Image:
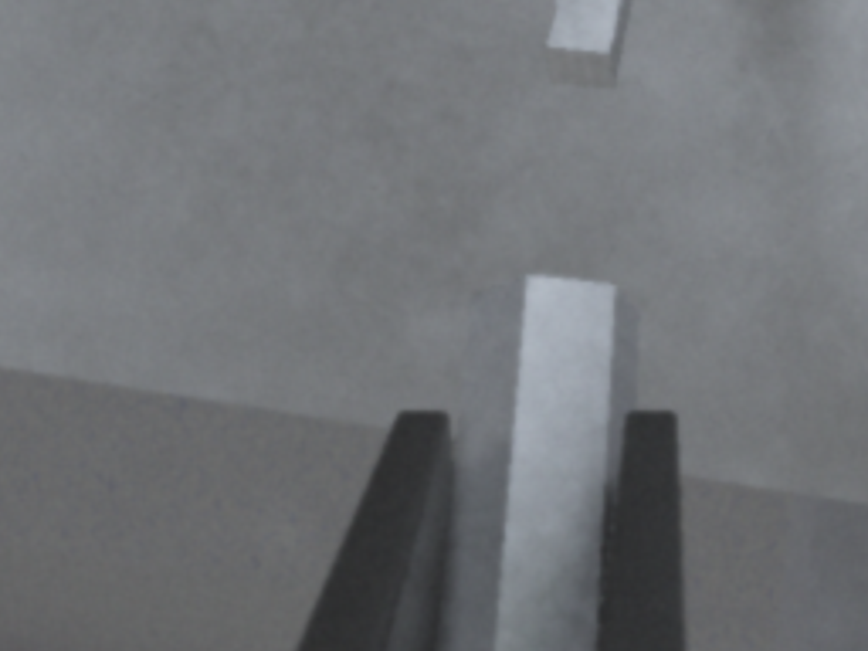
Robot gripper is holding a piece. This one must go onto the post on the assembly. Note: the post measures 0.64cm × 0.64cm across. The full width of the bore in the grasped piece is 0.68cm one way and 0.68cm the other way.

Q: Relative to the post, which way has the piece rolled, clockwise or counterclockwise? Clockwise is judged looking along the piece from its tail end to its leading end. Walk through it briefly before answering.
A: Across its leading end, its midline runs from [487, 307] to [628, 295]
Matched to the post, that would run from [483, 301] to [631, 301]
So it's rolled about 13° counterclockwise
Answer: counterclockwise
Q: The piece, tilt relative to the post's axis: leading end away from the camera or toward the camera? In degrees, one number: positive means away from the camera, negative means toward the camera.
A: -4
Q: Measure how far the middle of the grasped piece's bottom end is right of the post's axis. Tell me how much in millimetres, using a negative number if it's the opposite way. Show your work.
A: Leading end at [557, 301], post at [579, 68]
Gap along the axis ≈ 23.1 mm
Pushed straight on, it lands at [606, 75]
Its miss has a component of 28.1 px right
Scale that way ≈ 10.52 px/mm
Offset = 28.1 / 10.52 = 2.7 mm
Answer: 2.7
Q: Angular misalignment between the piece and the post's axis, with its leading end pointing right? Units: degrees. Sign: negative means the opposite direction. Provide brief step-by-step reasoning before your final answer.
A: Leading end at [557, 301]
20 mm back along its center line: [538, 552]
If it were straight, that would be at [504, 543]
The difference has a component of 35.4 px right
At about 12.84 px/mm, that's 35.4 / 12.84 = 2.8 mm
Its tail end leans asin(2.8 / 20) = 8° that way, so its leading end points left
Answer: -8
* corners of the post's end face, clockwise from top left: [543, 45], [610, 53], [614, 89], [550, 82]
